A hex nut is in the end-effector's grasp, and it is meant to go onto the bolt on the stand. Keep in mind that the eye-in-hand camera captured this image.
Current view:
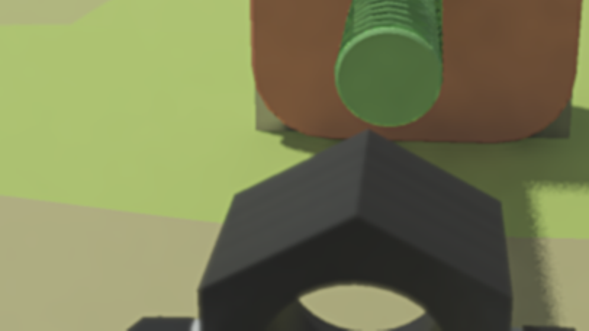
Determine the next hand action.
It's lined up and straight, so push it straight on.
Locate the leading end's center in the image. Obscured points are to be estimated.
[367, 261]
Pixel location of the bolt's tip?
[388, 79]
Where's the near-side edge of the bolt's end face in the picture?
[394, 30]
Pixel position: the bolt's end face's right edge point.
[441, 85]
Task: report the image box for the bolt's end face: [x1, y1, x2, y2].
[335, 30, 441, 127]
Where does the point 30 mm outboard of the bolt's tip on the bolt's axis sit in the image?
[366, 266]
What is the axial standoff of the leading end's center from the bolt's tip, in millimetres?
29.5
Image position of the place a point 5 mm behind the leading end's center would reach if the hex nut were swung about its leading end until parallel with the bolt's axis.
[361, 309]
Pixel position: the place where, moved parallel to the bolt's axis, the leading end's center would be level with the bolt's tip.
[388, 78]
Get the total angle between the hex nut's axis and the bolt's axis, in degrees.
0
